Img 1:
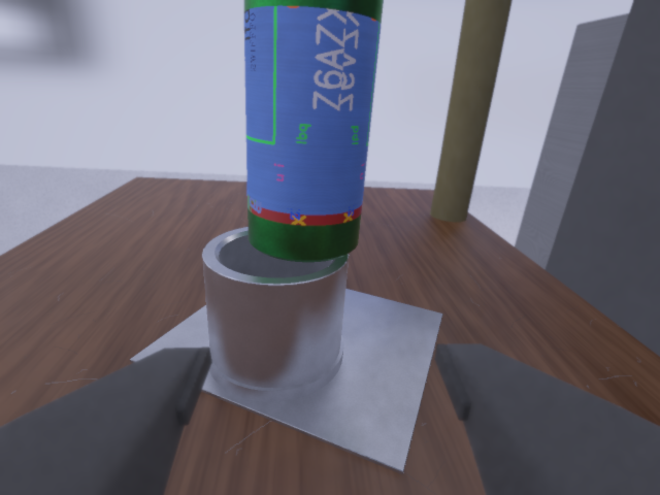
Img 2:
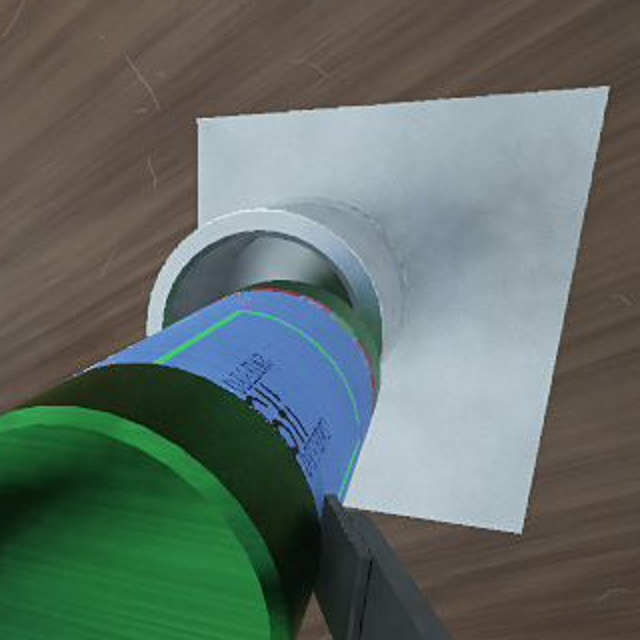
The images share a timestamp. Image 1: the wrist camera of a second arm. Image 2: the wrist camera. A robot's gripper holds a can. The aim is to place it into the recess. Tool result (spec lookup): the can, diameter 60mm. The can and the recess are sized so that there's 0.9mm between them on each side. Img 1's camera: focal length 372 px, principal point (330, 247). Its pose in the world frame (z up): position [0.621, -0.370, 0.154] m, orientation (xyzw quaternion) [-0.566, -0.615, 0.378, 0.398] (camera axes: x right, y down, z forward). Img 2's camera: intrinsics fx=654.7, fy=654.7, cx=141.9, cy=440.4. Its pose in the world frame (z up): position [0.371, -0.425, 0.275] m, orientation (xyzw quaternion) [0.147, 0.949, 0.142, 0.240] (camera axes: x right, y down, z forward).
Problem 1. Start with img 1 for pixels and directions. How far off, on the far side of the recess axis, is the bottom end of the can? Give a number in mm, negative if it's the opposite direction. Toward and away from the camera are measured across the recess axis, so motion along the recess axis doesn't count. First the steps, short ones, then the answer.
Img 1: leading end at (303, 240), recess at (277, 249)
Img 2: leading end at (281, 375), recess at (256, 337)
Let g be the gap along the axis, d the offset away from img 1's camera, and s the offset to the right in img 1
s ≈ 14.1 mm
In img 1 it looks 4.8 mm out along the axis: 0.91 g + 0.41 d - 0.02 s = 4.8
In img 2 it looks 1.0 mm out along the axis: 0.33 g - 0.92 d + 0.2 s = 1.0
Solving: g = 4.0 mm, d = 3.4 mm
Final answer: 3.4

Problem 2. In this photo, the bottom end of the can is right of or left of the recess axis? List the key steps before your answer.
Leading end at (303, 240), recess at (277, 249)
Gap along the axis ≈ 4.0 mm
Pushed straight in, it lands at (303, 247)
Its miss has a component of 25.8 px right
Scale that way ≈ 1.83 px/mm
Offset = 25.8 / 1.83 = 14.1 mm
Final answer: right

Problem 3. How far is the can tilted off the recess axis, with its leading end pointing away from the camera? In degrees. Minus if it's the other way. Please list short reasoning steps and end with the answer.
If it were straight, the can would be seen about 67° from end-on
It's seen about 68° from end-on
Its tail end leans 68 - 67 = 1° away from the camera, so its leading end points towards the camera
Final answer: -1

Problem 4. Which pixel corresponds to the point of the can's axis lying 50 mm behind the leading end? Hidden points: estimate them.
(307, 147)

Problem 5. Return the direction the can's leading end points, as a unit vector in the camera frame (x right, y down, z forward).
[-0.07, 0.92, 0.39]

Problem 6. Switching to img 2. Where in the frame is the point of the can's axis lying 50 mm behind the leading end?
(236, 426)

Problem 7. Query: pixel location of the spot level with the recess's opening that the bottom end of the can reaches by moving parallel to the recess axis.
(284, 372)
